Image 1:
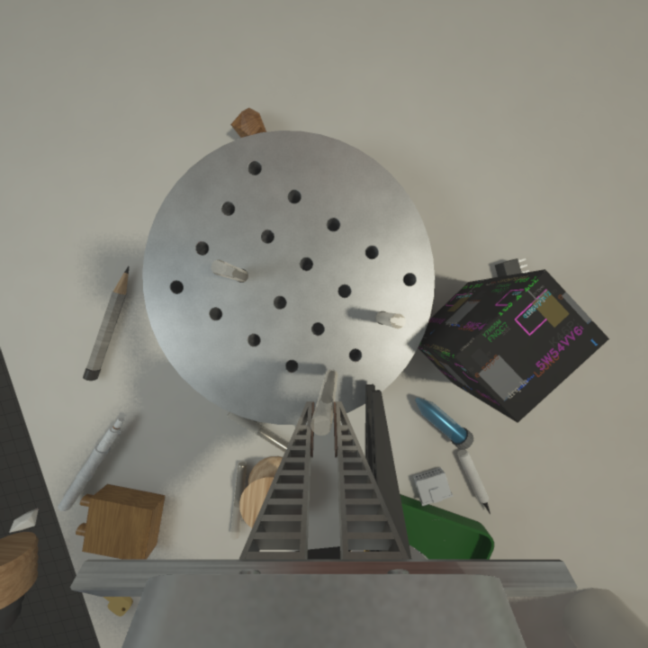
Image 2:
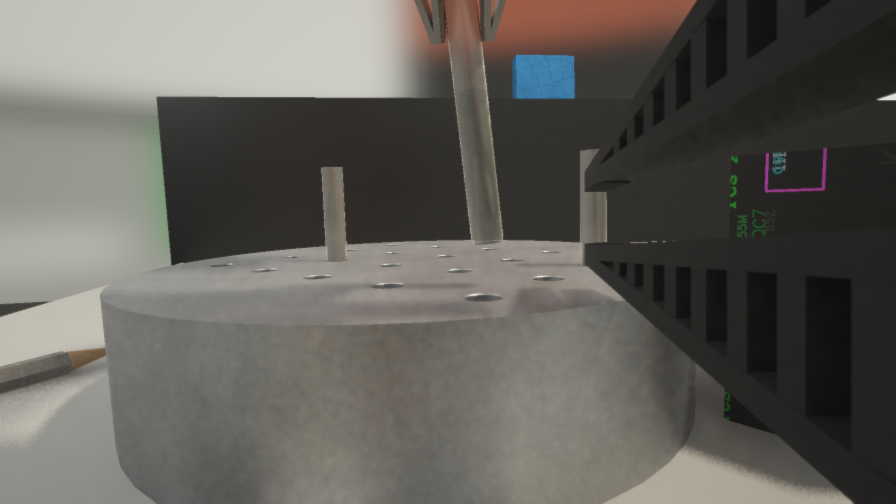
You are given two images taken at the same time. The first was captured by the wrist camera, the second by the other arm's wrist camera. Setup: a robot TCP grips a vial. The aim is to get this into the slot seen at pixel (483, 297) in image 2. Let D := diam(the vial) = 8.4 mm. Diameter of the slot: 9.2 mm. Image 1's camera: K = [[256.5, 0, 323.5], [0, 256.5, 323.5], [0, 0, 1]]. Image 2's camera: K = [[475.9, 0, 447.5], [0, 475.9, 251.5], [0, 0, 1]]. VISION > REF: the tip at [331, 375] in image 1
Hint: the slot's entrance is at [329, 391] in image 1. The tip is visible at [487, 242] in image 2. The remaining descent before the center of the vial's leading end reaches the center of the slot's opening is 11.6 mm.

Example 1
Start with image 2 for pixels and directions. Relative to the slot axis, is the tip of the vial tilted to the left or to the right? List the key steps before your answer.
Tip at [487, 242]
50 mm back along its center line: [465, 47]
If it were straight, that would be at [483, 47]
The difference has a component of 17.9 px to the left
At about 3.95 px/mm, that's 17.9 / 3.95 = 4.5 mm
Its back end leans asin(4.5 / 50) = 5° that way, so its tip points to the right
=> right
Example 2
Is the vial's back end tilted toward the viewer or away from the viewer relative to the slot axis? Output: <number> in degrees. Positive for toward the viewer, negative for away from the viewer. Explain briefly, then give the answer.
If it were straight, the vial would be seen about 85° from end-on
It's seen about 84° from end-on
Its back end leans 85 - 84 = 1° toward the viewer, so its tip points away from the viewer
=> 1
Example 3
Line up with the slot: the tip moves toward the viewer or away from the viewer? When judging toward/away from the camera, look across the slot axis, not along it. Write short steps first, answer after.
Image 2: tip at [487, 242], slot at [483, 297]
Image 1: tip at [331, 375], slot at [329, 391]
Let g be the gap along the axis, d the offset away from image 2's camera, and s the offset to the right in image 2
s ≈ 1.4 mm
In image 2 it looks 14.4 mm out along the axis: 0.98 g + 0.2 d = 14.4
In image 1 it looks -10.8 mm out along the axis: 0.33 g - 0.94 d + 0.06 s = -10.8
Solving: g = 11.5 mm, d = 15.6 mm
=> toward
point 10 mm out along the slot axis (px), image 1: [329, 396]
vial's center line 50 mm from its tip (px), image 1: [325, 405]
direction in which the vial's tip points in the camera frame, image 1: [0.09, -0.09, 0.99]
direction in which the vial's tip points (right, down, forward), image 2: [0.12, 0.99, 0.11]
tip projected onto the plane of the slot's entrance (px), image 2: [488, 285]
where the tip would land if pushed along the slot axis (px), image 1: [331, 370]
